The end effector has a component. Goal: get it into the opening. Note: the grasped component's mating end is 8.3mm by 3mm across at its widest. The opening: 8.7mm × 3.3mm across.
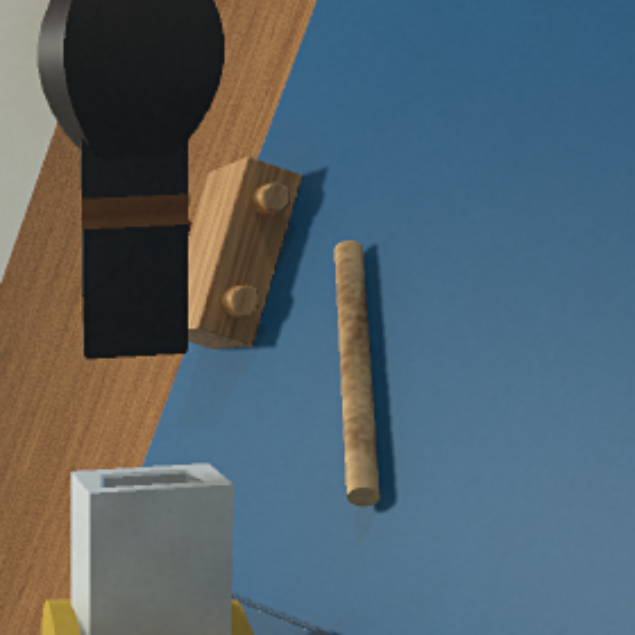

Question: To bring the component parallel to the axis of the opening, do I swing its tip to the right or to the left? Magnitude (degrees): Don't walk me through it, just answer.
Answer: left, 1 deg

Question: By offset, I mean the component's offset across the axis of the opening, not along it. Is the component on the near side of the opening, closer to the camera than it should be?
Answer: Yes

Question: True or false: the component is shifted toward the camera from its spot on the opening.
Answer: True

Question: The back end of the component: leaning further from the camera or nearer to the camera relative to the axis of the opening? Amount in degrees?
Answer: further, 2 deg

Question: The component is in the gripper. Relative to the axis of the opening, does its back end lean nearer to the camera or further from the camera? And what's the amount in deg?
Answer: further, 2 deg

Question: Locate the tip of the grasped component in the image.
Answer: [130, 353]

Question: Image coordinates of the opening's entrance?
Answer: [150, 477]

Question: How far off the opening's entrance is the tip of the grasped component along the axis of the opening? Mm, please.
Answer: 12 mm

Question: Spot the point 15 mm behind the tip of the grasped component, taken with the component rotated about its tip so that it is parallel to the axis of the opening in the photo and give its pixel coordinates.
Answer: [131, 160]

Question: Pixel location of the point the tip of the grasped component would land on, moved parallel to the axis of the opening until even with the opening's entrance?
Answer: [129, 498]

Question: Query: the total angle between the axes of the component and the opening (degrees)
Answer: 2 deg
